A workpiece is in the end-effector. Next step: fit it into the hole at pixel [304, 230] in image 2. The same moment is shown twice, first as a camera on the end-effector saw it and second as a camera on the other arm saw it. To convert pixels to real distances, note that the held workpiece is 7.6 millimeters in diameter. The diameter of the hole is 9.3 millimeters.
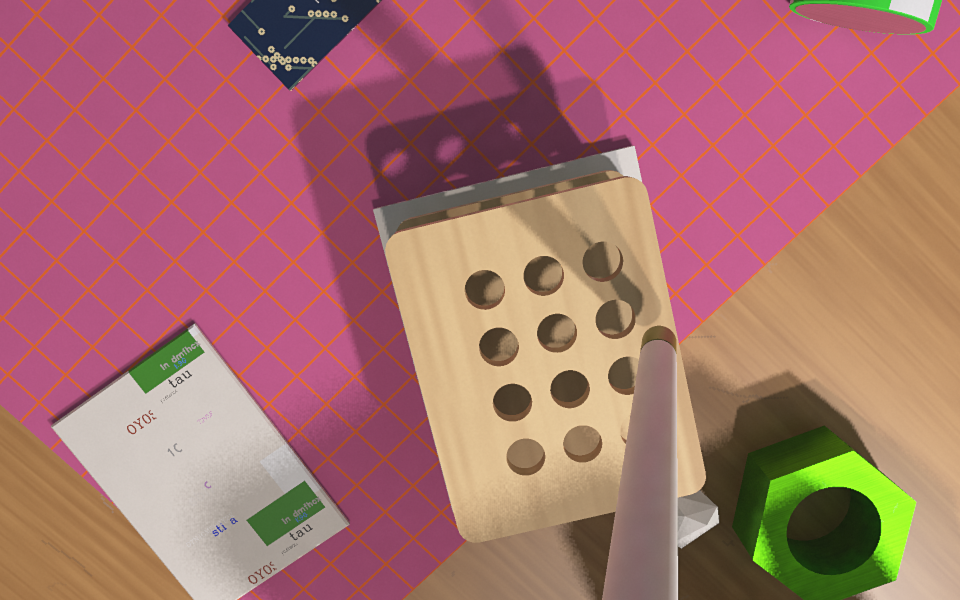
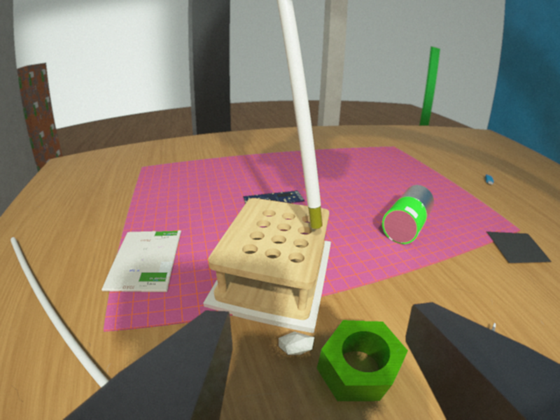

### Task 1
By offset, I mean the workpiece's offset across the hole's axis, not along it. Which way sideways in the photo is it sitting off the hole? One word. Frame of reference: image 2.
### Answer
right
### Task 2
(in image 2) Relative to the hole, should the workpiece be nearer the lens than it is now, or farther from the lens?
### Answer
Farther
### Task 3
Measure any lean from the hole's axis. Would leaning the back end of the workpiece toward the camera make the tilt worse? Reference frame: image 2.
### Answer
No
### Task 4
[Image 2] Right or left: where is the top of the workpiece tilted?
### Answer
left
